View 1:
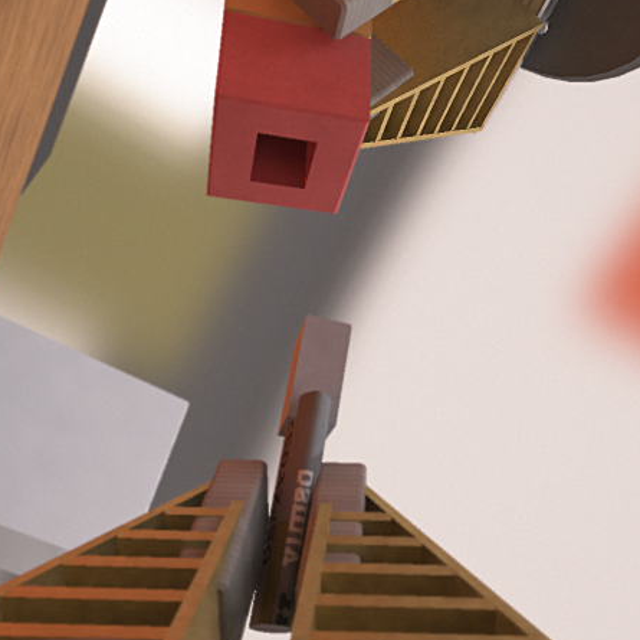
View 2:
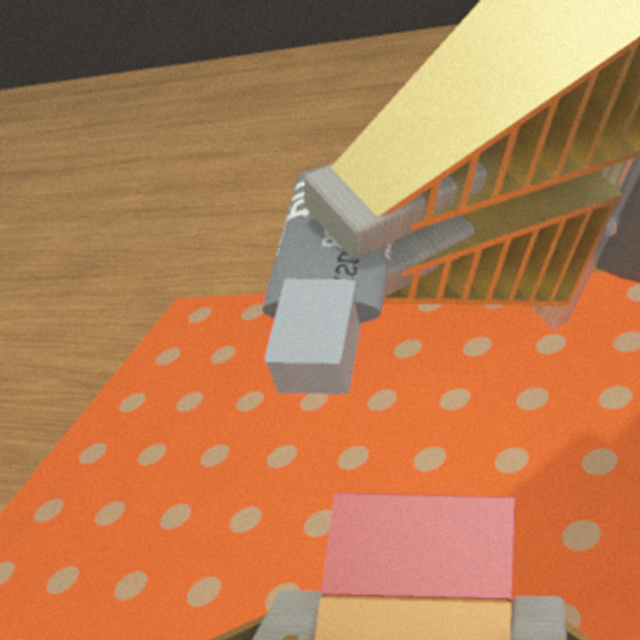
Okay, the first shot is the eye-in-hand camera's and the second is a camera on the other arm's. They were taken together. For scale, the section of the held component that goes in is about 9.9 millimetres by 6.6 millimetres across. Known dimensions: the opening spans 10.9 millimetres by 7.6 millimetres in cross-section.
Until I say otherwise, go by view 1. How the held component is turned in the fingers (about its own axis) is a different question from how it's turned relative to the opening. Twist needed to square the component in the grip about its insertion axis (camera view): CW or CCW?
CCW
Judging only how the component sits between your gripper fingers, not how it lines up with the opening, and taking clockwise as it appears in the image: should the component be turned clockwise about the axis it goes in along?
No
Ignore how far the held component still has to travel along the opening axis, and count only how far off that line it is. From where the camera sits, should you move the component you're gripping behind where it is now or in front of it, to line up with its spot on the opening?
In front
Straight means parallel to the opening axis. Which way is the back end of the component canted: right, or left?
It's canted left.
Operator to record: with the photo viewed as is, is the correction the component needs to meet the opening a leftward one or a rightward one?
Leftward
